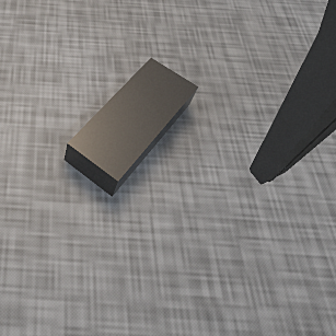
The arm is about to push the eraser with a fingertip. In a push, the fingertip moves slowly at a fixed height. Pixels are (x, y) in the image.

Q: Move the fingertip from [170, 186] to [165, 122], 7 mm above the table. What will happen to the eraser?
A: It slides, and turns counterclockwise by about 10° (seen from above).

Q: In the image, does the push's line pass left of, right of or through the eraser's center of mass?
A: Right of it

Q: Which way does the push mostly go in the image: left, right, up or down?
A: up
